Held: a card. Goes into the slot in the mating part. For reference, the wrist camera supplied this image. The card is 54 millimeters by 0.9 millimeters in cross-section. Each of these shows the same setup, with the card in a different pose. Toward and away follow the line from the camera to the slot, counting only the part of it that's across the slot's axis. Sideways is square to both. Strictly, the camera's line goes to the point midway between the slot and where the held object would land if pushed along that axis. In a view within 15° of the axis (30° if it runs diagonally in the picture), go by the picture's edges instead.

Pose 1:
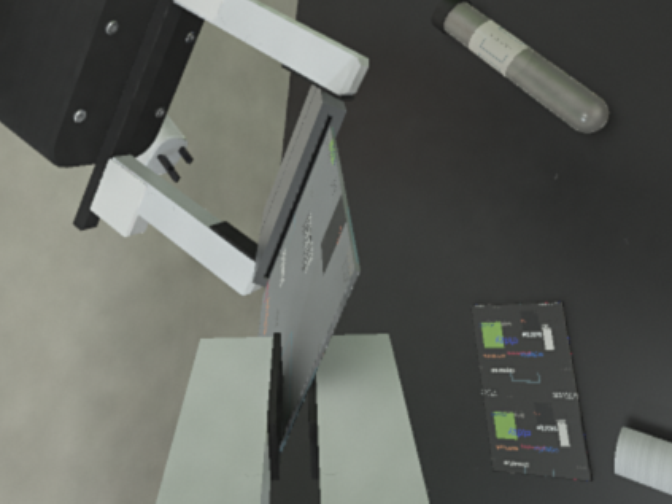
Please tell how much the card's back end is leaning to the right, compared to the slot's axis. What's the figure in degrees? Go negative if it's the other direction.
0
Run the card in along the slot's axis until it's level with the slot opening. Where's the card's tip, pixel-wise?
[297, 200]
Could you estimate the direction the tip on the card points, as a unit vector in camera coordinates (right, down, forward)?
[0.05, -0.24, 0.97]

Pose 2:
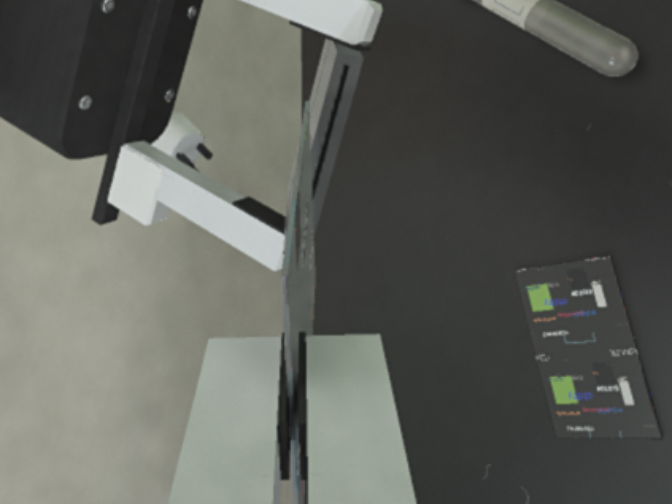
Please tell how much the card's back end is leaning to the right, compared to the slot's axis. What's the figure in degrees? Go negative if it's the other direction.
-3
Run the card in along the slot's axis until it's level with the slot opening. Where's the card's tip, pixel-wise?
[310, 190]
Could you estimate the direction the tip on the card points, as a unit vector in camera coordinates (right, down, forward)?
[0.09, -0.32, 0.94]

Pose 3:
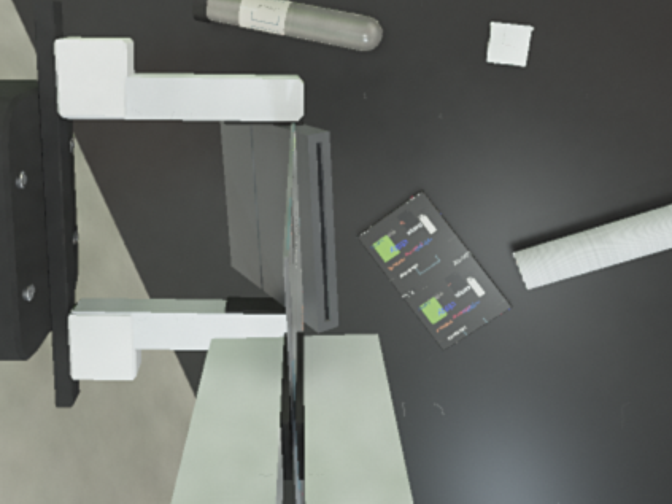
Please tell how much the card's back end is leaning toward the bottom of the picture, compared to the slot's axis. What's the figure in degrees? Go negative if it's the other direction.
+19
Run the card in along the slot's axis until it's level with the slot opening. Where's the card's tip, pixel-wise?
[293, 214]
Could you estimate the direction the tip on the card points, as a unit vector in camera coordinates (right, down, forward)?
[0.05, -0.23, 0.97]

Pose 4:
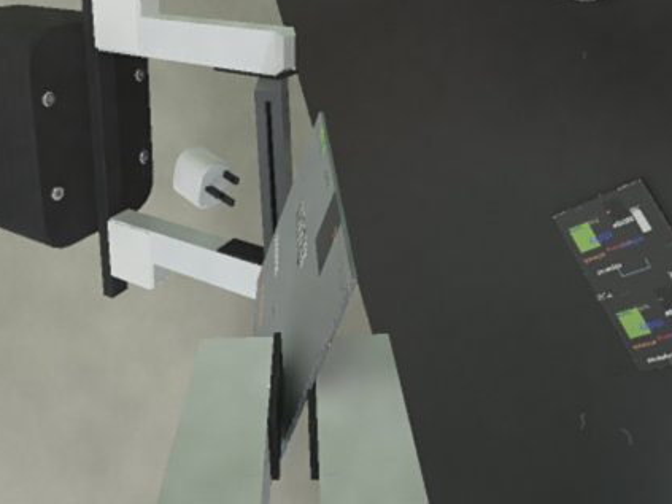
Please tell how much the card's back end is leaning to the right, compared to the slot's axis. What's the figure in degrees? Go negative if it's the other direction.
+2
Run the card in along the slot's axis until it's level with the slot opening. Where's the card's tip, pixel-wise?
[288, 196]
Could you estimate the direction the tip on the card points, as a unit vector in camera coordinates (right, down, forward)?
[0.02, -0.30, 0.95]

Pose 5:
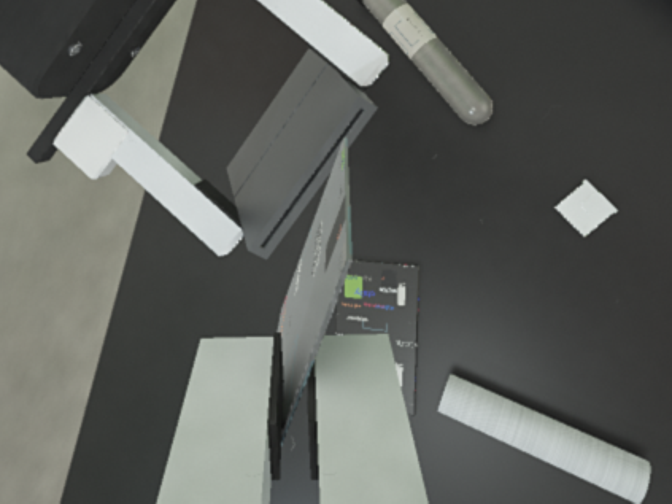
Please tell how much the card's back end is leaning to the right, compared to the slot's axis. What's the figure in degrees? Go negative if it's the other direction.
-10
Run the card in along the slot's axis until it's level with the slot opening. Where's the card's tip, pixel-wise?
[297, 191]
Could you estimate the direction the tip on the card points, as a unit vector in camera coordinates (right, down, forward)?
[0.10, -0.19, 0.98]

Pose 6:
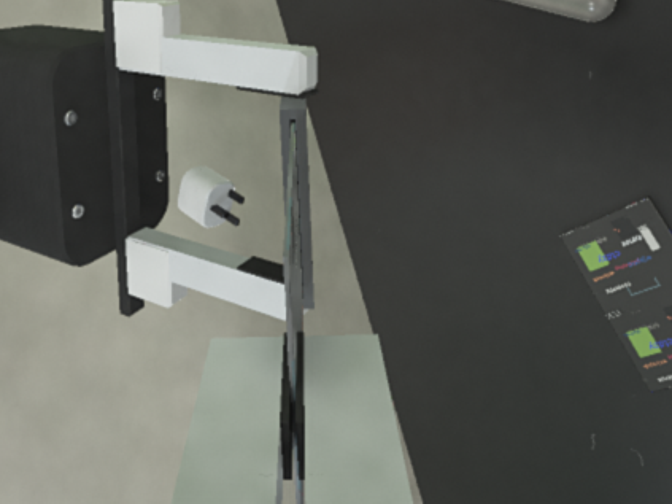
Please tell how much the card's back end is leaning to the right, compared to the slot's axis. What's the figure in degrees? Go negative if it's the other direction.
0
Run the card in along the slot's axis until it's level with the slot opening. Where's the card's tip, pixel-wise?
[297, 212]
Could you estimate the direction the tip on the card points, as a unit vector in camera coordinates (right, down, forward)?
[0.05, -0.23, 0.97]

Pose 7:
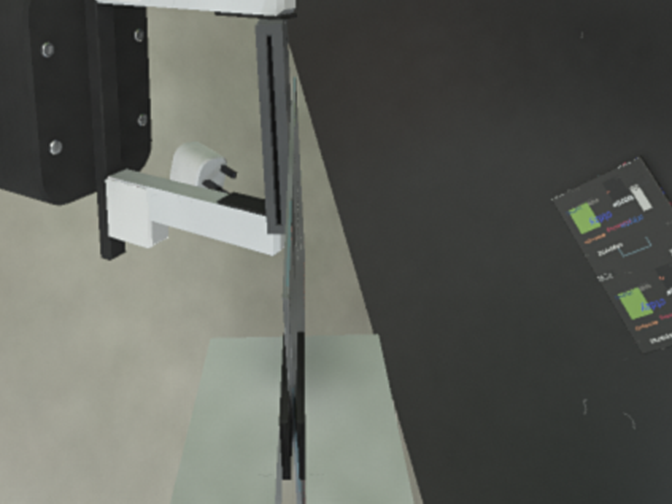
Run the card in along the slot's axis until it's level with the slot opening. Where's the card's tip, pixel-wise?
[299, 163]
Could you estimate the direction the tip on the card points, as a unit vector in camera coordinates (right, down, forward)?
[0.05, -0.42, 0.91]

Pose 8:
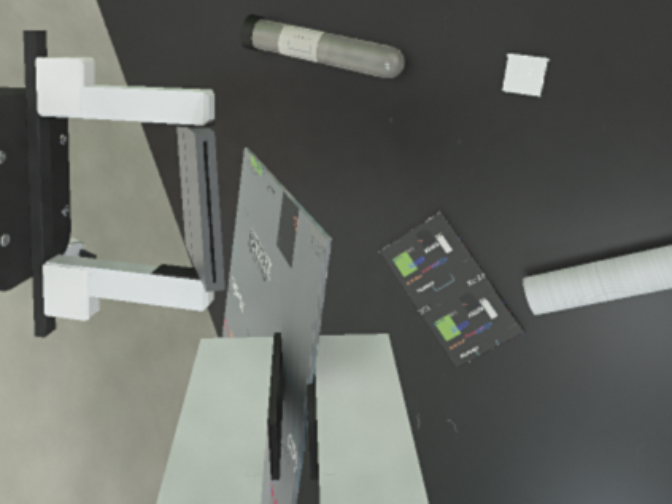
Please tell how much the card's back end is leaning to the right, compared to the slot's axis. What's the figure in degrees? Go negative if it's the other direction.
-4
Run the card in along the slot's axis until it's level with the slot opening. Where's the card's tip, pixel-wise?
[202, 194]
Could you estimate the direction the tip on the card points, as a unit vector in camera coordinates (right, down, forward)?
[-0.18, -0.12, 0.98]
